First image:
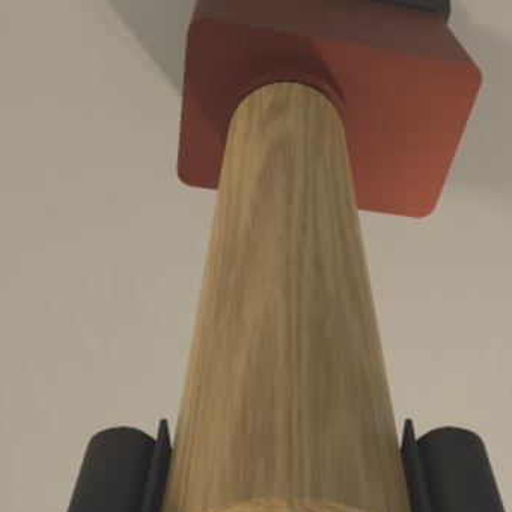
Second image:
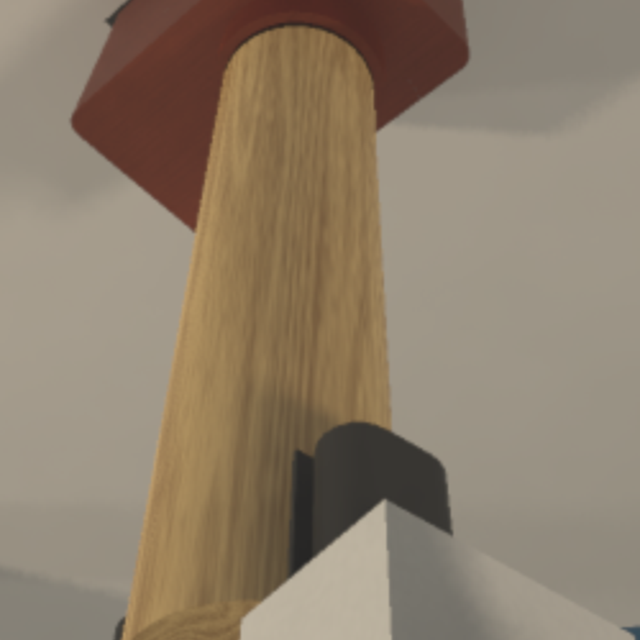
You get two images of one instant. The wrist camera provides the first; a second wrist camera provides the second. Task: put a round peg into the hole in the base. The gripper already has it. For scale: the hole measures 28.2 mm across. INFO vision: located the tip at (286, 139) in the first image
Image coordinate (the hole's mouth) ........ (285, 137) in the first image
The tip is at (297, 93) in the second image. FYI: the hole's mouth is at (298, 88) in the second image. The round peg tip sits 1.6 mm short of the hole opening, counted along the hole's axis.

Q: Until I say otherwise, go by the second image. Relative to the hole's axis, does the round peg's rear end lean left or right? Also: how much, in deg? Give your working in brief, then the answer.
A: Tip at (297, 93)
50 mm back along its center line: (286, 271)
If it were straight, that would be at (273, 273)
The difference has a component of 12.6 px right
At about 6.89 px/mm, that's 12.6 / 6.89 = 1.8 mm
Its rear end leans asin(1.8 / 50) = 2° that way, so its tip points left
Answer: 2° right

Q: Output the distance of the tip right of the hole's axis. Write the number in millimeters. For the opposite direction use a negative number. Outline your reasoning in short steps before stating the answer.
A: Tip at (297, 93), hole at (298, 88)
Gap along the axis ≈ 1.6 mm
Pushed straight in, it lands at (297, 89)
Its miss has a component of 0.2 px left
Scale that way ≈ 5.37 px/mm
Offset = 0.2 / 5.37 = 0.0 mm
Answer: 0.0
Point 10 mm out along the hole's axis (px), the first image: (286, 155)
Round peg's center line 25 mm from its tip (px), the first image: (286, 188)
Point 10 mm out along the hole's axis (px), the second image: (294, 117)
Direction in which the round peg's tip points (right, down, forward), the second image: [0.07, -0.48, 0.87]
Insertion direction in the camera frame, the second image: [0.10, -0.49, 0.87]
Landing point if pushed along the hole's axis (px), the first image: (285, 137)

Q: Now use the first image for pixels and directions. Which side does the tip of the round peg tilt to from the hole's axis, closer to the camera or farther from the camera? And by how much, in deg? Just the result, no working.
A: 2° farther
